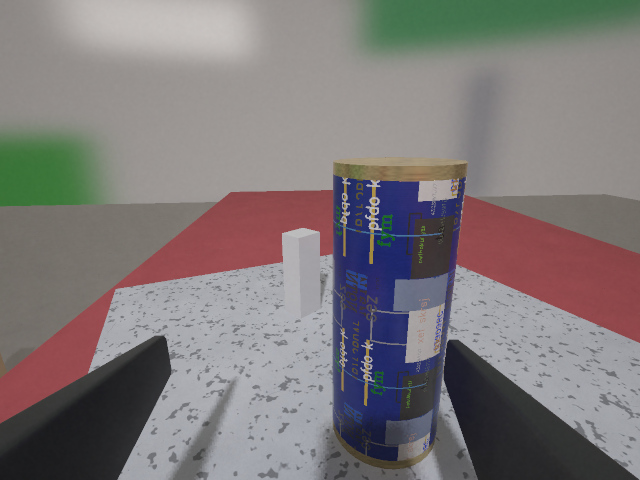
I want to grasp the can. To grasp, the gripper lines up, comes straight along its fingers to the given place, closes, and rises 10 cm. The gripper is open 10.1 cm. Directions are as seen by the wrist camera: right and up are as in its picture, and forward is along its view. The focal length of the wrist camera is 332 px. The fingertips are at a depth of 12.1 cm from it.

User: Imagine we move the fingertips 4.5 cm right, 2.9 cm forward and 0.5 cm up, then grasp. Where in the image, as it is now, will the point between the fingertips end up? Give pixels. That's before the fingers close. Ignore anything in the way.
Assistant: [406, 322]

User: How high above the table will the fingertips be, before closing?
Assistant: 6.3 cm

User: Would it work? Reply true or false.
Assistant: true
